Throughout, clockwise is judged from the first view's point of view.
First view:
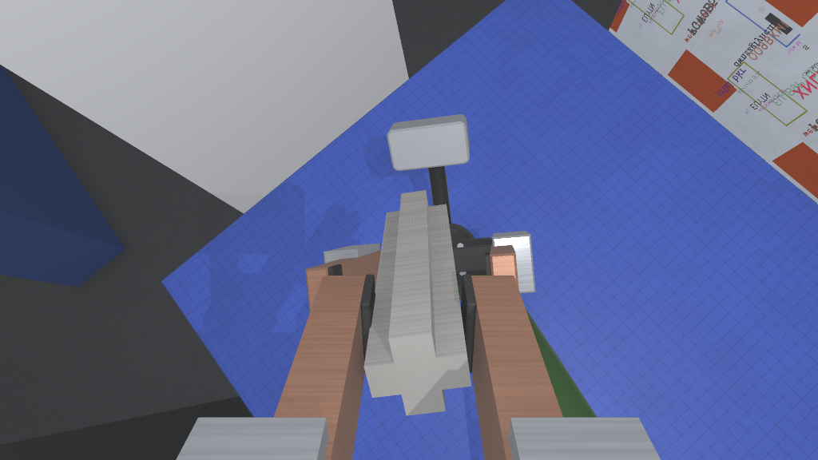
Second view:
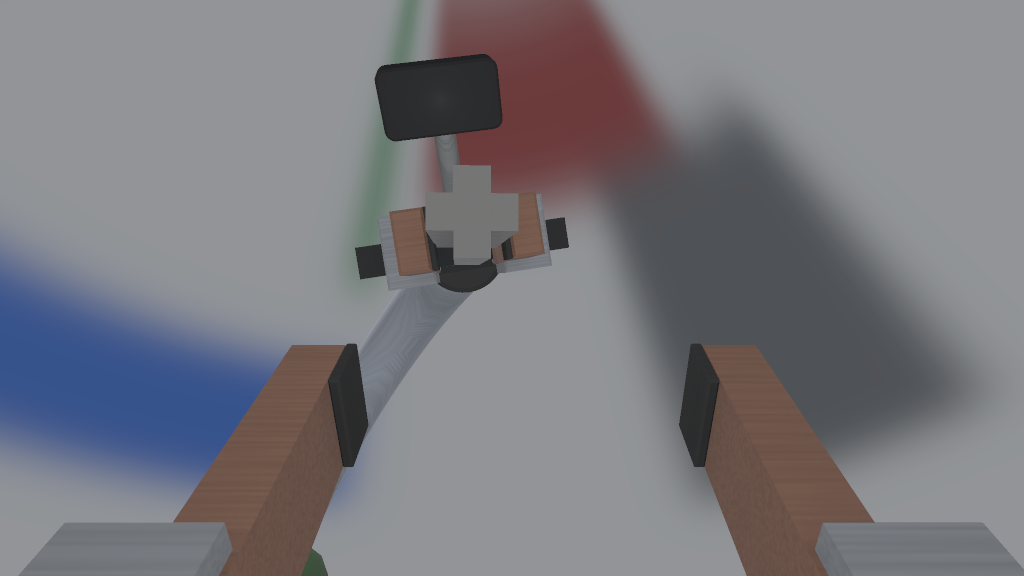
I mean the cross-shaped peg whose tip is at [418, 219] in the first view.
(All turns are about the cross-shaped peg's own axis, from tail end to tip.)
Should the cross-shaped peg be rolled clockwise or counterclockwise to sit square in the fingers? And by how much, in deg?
Clockwise, 9 deg
